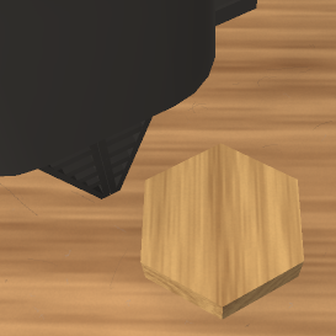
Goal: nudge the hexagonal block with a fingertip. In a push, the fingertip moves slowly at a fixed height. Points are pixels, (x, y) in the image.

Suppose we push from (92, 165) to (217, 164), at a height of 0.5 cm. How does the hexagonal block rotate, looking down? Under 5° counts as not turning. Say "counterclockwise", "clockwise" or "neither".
clockwise
